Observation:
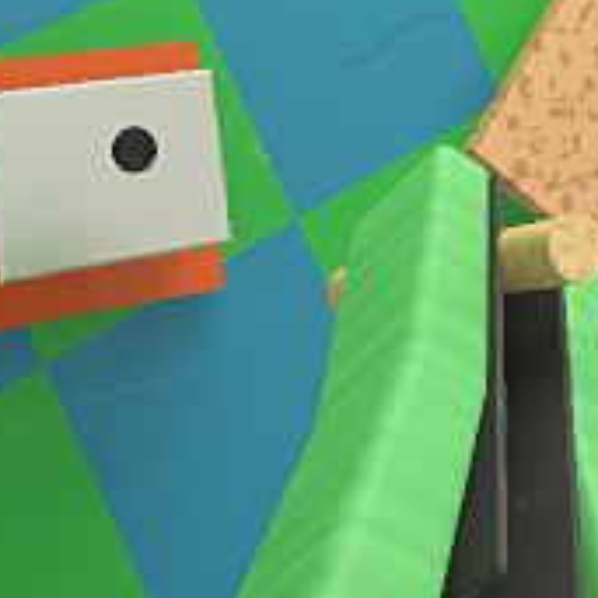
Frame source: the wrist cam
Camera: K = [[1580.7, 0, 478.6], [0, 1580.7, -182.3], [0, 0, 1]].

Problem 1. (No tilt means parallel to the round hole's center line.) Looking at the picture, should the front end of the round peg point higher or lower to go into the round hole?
higher
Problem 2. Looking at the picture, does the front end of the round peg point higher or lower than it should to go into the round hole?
lower
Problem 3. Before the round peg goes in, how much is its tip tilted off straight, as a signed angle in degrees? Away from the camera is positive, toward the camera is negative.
+4°
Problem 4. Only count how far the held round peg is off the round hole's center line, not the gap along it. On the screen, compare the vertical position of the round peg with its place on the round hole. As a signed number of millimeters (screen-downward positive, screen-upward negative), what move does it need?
-19.3 mm
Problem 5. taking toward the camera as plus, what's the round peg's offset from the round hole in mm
-11.3 mm
